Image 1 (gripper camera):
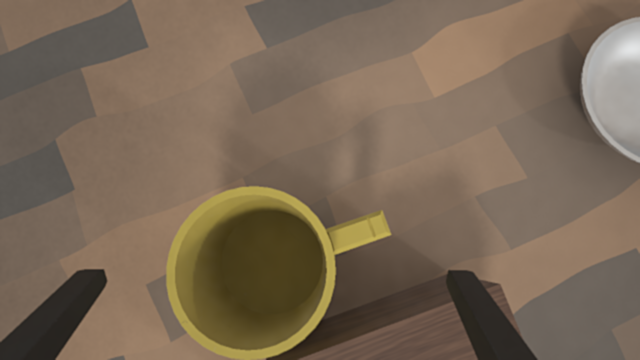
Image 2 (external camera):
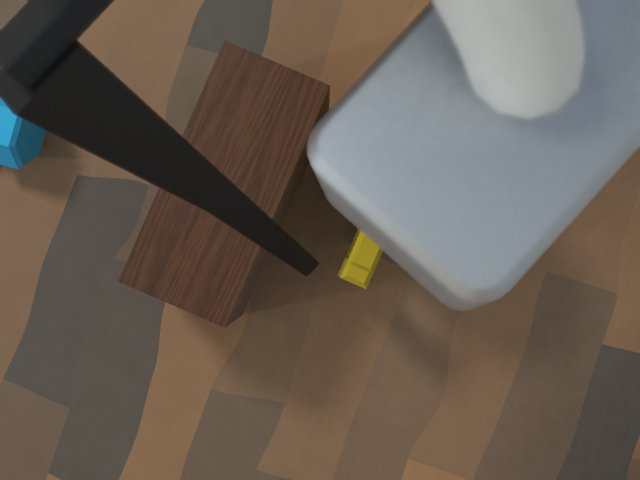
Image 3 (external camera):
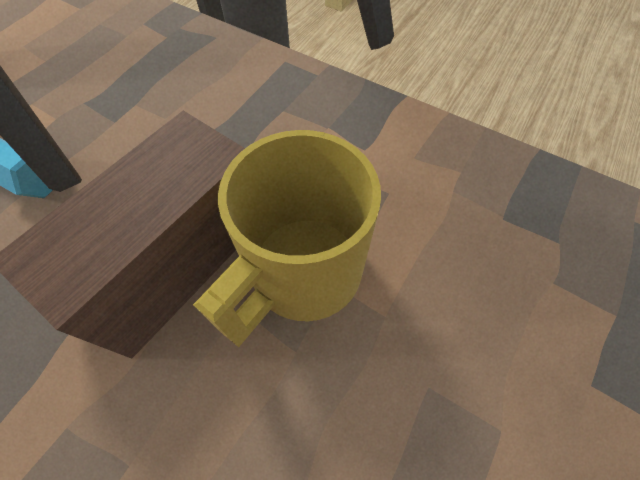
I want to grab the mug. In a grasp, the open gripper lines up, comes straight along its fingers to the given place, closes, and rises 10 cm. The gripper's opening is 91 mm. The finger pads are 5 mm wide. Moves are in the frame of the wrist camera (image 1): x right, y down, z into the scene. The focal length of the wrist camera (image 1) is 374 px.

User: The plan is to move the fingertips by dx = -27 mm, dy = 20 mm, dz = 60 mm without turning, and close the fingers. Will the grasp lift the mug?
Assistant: Yes

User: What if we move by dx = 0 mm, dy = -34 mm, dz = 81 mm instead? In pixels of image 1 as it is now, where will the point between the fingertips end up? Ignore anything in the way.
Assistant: (296, 162)

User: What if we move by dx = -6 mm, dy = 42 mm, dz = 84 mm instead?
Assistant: (285, 318)

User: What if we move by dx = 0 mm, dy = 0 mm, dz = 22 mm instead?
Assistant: (284, 258)

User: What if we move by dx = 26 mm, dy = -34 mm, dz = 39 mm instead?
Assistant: (360, 156)

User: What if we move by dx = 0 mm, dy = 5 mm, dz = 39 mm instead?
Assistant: (289, 263)

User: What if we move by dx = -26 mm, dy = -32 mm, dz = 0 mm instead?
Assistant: (179, 154)

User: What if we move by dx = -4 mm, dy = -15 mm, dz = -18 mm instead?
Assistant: (248, 229)

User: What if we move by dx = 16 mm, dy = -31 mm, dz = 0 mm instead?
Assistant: (336, 161)
